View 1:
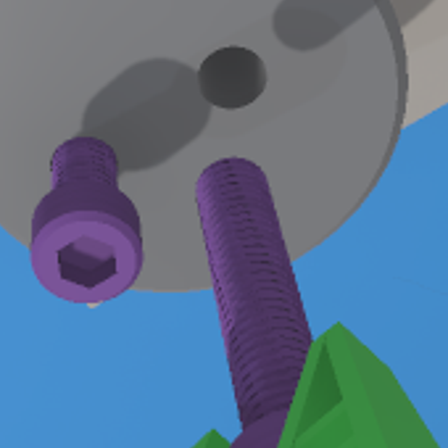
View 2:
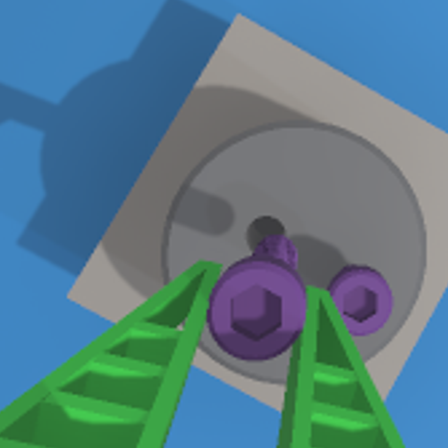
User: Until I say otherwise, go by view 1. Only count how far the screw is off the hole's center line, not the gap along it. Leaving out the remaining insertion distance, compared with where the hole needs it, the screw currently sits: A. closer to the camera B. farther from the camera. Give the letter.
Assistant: B
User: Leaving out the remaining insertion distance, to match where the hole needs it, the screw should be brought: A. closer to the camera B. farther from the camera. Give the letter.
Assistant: A
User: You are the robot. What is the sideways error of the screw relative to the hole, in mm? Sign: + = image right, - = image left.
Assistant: -2 mm
